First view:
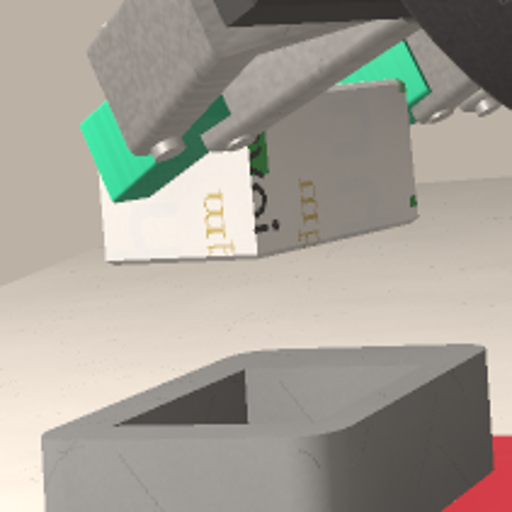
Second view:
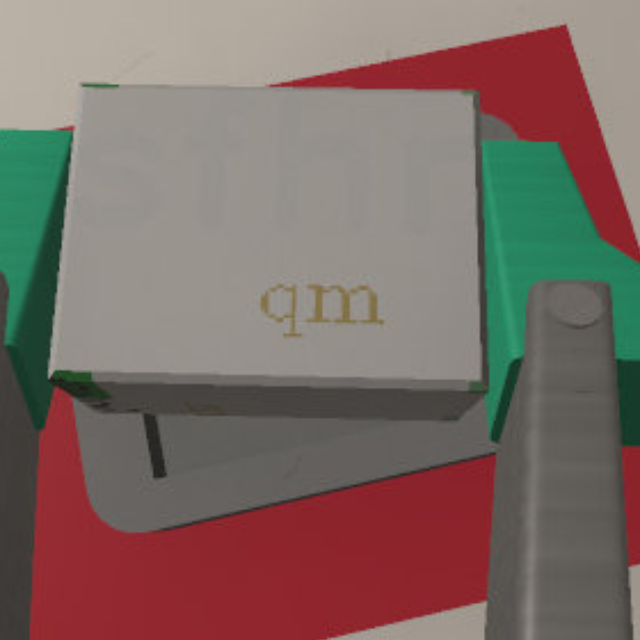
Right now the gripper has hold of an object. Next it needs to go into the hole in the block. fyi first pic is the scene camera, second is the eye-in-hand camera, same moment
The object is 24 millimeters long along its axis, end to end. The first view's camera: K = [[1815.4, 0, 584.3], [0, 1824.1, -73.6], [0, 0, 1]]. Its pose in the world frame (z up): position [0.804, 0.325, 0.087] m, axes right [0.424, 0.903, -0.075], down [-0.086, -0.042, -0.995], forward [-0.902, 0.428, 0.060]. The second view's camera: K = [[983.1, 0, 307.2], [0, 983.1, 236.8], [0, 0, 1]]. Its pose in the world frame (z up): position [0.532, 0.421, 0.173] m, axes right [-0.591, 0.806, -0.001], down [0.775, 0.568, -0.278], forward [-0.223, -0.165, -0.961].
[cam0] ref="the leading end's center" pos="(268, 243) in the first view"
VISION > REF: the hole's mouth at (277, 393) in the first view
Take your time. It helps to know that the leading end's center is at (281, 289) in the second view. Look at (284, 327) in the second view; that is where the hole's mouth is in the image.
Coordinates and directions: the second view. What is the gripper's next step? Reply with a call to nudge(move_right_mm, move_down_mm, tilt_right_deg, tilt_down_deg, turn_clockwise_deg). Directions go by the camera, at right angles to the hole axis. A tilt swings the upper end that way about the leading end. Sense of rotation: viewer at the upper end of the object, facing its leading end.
nudge(-0.2, 0.0, 0, 2, -14)
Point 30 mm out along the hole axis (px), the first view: (265, 206)
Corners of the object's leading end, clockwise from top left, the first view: (114, 265), (277, 230), (411, 223), (257, 259)
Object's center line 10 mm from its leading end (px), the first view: (262, 181)
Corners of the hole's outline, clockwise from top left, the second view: (113, 249), (405, 187), (463, 409), (154, 479)
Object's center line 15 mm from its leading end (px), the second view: (276, 254)
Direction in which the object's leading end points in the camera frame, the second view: [0.01, 0.30, 0.95]
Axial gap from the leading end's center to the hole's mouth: 23.9 mm
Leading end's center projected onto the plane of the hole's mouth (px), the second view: (285, 327)
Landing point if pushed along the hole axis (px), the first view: (277, 393)
